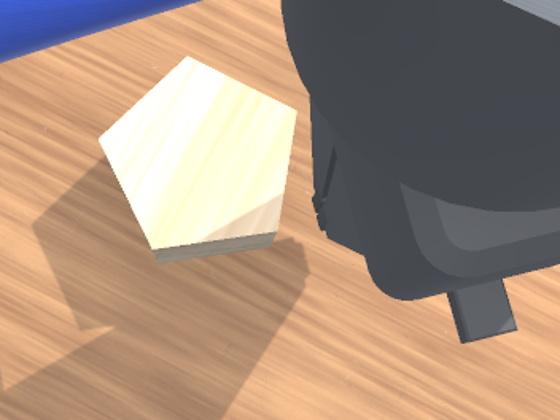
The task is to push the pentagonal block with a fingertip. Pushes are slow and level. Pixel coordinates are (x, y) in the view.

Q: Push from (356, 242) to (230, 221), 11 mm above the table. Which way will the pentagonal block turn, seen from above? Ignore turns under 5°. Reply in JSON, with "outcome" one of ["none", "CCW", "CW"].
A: {"outcome": "CW"}
